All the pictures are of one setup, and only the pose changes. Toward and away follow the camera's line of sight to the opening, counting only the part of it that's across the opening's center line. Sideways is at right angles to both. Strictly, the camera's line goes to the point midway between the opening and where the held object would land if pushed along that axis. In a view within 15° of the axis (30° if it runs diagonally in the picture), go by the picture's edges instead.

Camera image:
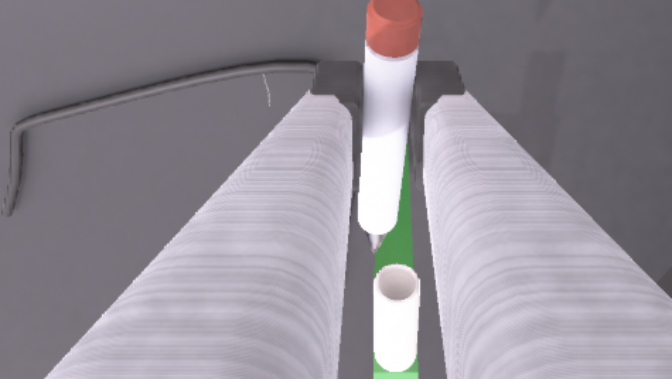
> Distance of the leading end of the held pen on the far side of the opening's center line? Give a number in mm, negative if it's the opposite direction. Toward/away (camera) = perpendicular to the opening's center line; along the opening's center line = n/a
0.1
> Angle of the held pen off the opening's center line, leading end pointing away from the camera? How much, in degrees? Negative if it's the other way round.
9.3
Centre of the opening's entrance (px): (397, 283)

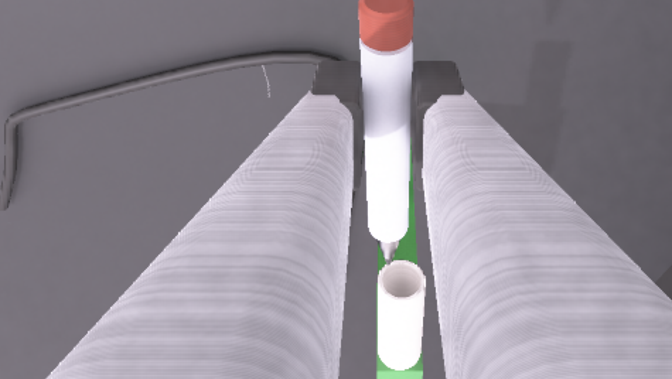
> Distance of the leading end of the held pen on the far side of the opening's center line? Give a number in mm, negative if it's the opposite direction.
-0.3
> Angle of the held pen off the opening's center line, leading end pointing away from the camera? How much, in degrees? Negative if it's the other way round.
5.5
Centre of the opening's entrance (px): (401, 279)

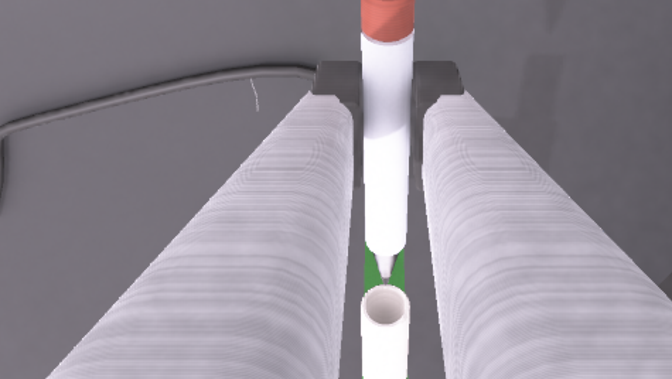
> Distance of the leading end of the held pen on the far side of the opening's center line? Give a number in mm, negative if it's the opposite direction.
0.0
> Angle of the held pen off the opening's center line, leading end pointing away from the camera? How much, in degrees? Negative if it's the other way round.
0.0
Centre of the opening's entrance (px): (385, 305)

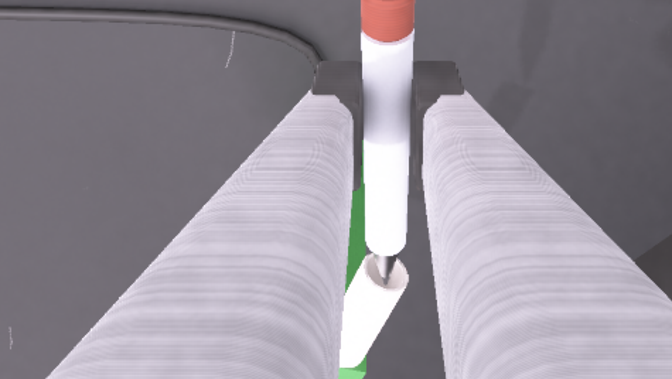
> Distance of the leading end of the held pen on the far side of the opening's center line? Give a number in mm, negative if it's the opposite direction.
-4.4
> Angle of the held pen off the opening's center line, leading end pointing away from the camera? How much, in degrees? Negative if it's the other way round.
12.1
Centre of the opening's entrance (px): (385, 271)

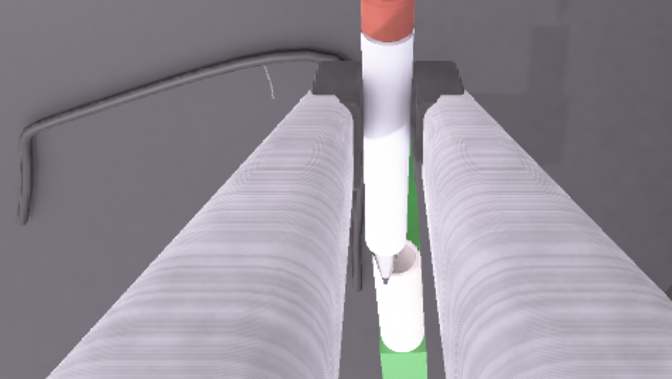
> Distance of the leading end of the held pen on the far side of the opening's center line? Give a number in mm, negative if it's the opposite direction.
-9.6
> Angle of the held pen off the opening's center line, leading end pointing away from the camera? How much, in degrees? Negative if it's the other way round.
2.3
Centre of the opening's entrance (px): (396, 256)

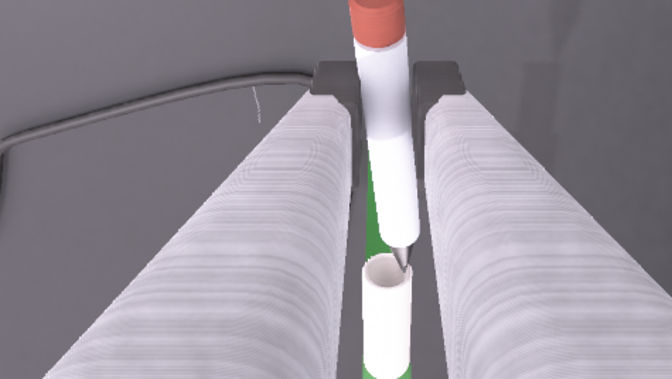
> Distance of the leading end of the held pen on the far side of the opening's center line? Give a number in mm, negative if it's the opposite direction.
-0.1
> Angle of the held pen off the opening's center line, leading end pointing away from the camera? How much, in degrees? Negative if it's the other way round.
11.4
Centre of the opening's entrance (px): (387, 270)

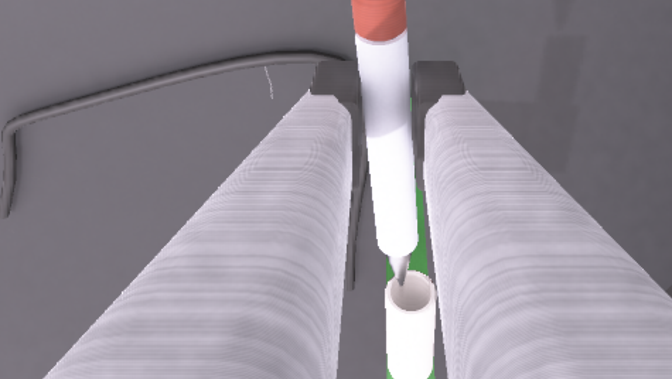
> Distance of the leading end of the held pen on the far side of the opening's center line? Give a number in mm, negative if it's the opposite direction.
0.8
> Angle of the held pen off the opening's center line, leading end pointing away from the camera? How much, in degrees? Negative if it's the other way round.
-0.6
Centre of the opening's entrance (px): (410, 291)

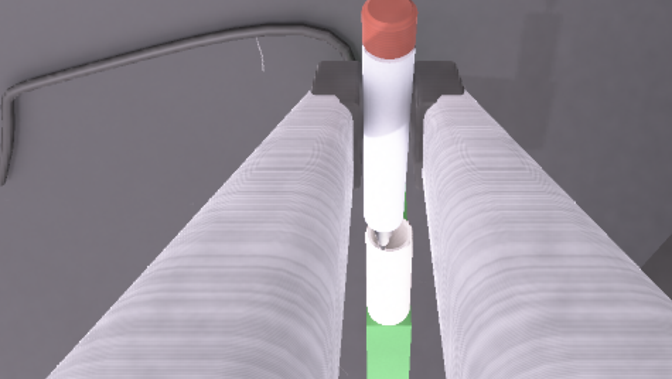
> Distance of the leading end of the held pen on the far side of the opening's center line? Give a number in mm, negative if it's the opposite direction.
-5.3
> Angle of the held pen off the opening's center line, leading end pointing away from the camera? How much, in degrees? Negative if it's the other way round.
9.6
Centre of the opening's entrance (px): (389, 232)
